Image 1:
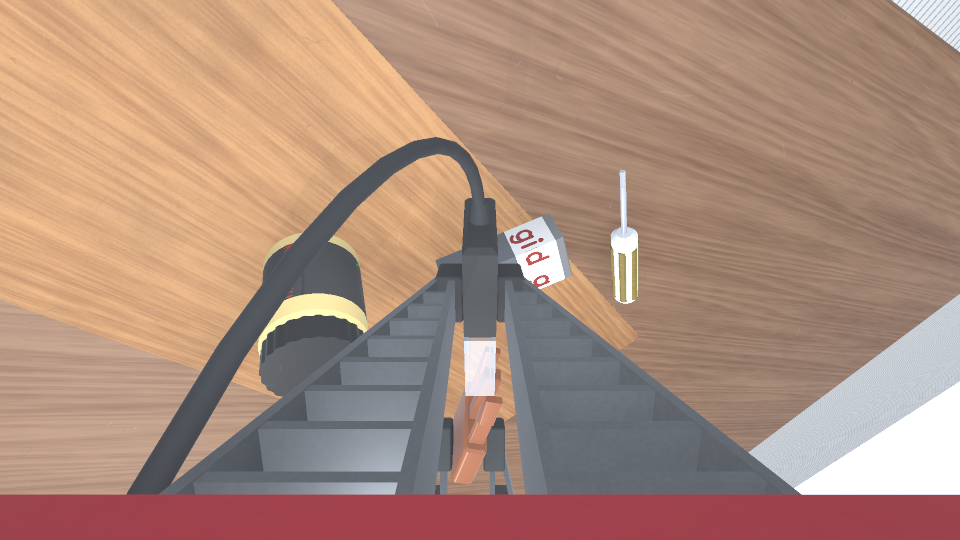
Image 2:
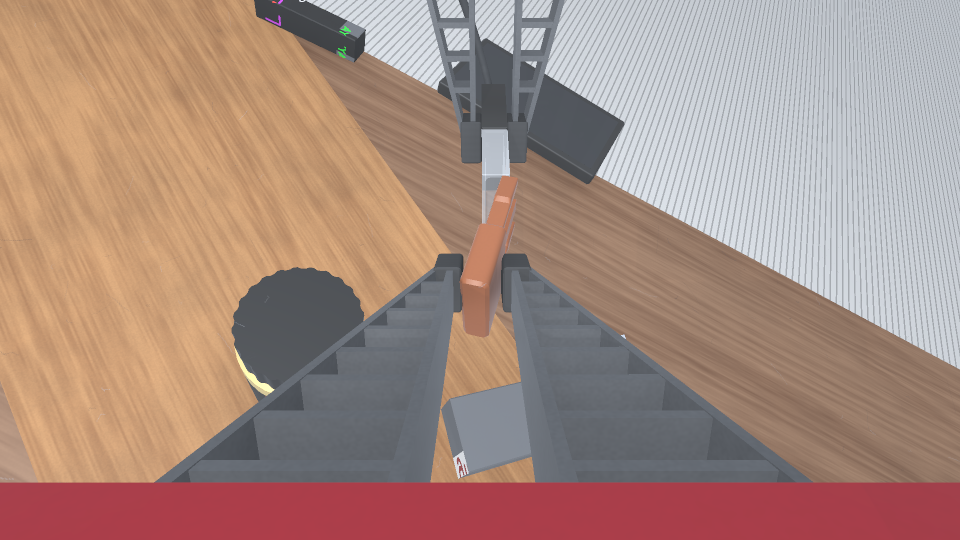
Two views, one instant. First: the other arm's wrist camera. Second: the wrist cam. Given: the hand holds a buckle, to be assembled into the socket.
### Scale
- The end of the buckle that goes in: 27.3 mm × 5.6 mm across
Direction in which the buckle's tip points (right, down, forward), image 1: [0.25, -0.77, -0.59]
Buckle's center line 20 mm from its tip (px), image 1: (479, 408)
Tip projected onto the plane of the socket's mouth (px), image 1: (493, 370)
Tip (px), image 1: (493, 373)
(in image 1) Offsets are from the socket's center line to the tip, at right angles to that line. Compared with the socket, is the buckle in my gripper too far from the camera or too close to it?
It's too close to the camera.
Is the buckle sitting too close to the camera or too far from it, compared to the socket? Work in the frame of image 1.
Too close
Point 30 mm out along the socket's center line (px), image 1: (480, 417)
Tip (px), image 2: (508, 202)
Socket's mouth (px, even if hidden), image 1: (480, 361)
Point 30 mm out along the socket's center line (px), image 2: (496, 274)
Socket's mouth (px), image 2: (495, 208)
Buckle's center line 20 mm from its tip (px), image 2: (495, 245)
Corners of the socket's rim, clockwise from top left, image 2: (485, 177), (506, 177), (503, 234), (485, 234)
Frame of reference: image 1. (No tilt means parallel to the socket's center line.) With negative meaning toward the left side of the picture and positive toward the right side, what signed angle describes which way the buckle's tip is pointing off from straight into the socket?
+15°
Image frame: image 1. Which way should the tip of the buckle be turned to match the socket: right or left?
Left
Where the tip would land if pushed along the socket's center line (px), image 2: (508, 199)
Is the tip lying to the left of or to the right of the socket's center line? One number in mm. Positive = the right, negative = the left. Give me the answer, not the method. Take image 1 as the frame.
+4.8
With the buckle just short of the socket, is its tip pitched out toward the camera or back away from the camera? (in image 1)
Out toward the camera
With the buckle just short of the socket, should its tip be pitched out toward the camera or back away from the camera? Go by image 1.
Back away from the camera
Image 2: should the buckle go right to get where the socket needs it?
no
